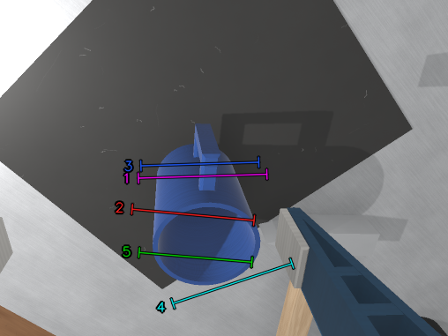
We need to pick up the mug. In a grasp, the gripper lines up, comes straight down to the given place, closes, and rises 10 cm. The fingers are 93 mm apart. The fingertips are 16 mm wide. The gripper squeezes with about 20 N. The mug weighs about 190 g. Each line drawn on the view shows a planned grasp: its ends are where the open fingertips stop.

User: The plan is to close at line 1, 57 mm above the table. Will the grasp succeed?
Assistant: Yes.
